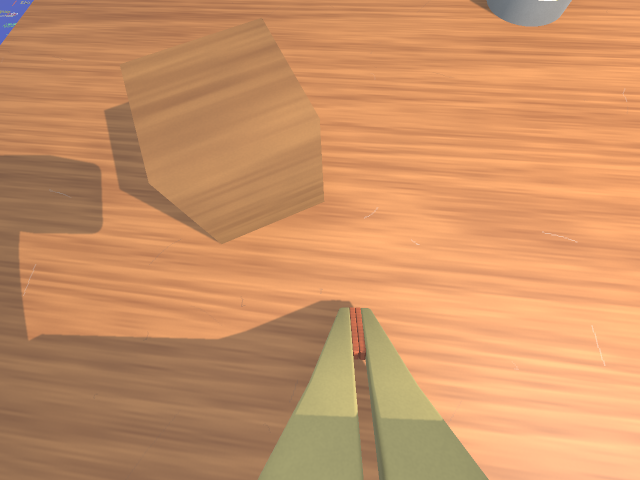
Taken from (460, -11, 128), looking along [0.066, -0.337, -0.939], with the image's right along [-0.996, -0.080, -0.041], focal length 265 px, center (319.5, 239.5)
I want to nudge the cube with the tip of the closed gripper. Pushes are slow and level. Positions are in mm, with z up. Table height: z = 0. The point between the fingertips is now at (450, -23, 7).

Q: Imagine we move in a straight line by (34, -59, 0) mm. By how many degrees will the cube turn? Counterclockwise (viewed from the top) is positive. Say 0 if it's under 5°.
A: 7

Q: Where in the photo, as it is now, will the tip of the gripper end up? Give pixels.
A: (293, 189)

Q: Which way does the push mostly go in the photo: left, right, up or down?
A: up

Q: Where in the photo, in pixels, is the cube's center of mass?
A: (239, 144)
